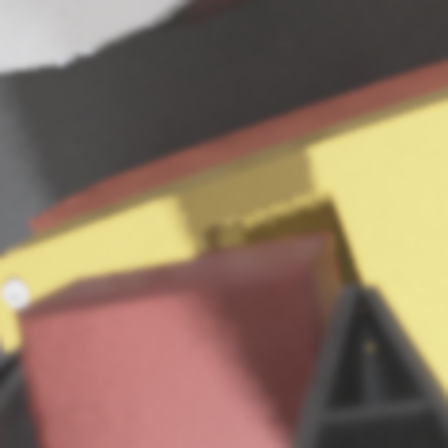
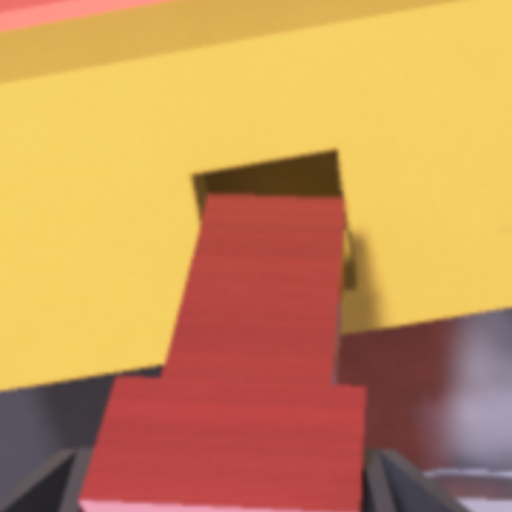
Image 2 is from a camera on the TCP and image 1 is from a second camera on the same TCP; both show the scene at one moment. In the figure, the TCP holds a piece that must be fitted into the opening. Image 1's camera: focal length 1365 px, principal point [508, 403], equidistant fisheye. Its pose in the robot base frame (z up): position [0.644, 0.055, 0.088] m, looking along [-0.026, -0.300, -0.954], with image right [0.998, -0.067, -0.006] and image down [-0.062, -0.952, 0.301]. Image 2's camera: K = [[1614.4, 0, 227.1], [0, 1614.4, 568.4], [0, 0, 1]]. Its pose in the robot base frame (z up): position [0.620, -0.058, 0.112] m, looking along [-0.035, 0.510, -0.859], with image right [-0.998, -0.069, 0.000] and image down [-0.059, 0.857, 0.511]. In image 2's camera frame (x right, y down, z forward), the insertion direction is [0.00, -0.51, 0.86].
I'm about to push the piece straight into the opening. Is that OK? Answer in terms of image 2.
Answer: Not yet. Tilt the piece's rear end 6 deg right and 4 deg towards the camera, pivoting on its leading end. Twist it 10 deg counterclockwise, as seen from its rear end. Move the piece 1 mm away from the camera. Then guide it straight in.
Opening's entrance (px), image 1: [288, 274]
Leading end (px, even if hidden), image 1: [277, 302]
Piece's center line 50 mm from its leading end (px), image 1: [231, 369]
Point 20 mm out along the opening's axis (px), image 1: [264, 306]
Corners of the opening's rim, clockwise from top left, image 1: [202, 231], [330, 187], [376, 317], [249, 358]
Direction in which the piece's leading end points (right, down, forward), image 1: [-0.07, -0.21, 0.98]
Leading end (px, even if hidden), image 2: [276, 256]
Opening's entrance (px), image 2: [275, 233]
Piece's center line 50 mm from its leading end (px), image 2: [245, 456]
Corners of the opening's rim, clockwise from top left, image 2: [191, 175], [337, 150], [357, 289], [217, 312]
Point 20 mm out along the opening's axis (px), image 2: [279, 285]
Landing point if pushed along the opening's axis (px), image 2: [274, 224]
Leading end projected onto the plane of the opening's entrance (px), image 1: [292, 282]

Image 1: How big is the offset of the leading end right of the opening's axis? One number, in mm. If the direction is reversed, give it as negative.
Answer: 0

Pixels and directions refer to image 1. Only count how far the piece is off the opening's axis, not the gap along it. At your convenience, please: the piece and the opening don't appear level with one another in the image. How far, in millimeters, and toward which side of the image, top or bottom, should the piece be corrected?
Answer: Toward the top, 1 mm

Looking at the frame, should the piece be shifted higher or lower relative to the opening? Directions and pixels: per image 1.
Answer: Higher
